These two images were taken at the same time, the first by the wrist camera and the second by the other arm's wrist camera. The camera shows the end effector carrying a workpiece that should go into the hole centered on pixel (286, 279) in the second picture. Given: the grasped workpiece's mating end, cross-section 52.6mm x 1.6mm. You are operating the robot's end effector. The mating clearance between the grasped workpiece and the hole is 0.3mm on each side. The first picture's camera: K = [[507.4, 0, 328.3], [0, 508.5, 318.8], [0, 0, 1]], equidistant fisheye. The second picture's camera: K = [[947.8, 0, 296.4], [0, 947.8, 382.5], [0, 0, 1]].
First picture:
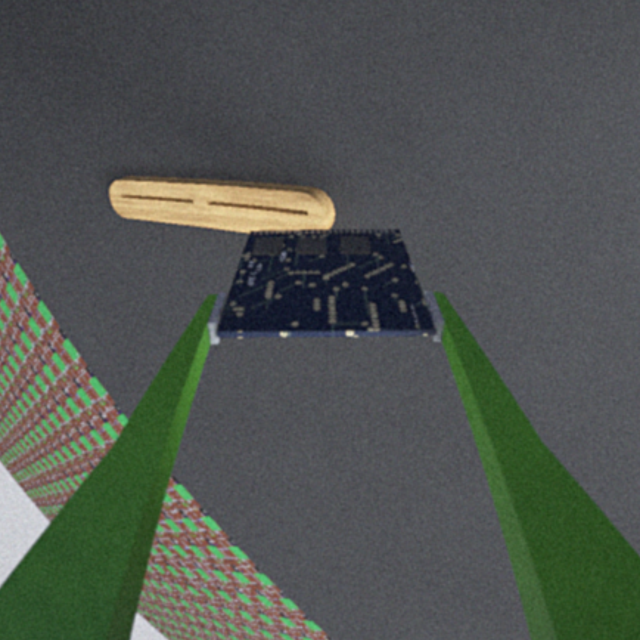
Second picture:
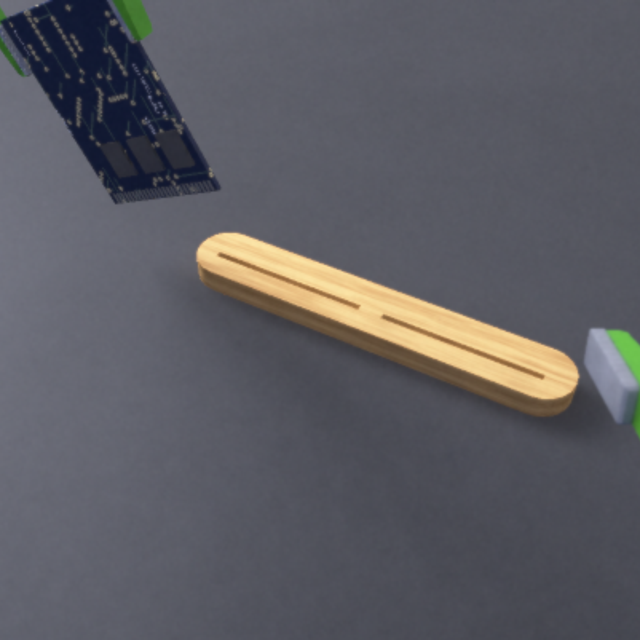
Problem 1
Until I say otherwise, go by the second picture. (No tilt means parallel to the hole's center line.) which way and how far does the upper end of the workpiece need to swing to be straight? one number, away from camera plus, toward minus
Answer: -17.2°

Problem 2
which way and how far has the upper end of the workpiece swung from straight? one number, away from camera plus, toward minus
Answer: +17.2°

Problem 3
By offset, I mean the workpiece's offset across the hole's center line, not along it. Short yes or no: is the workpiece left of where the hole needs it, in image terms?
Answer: Yes

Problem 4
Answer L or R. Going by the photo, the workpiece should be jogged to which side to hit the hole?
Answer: R

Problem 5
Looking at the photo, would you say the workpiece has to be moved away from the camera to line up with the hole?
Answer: No

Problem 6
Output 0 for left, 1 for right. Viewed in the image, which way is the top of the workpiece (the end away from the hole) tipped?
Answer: 0
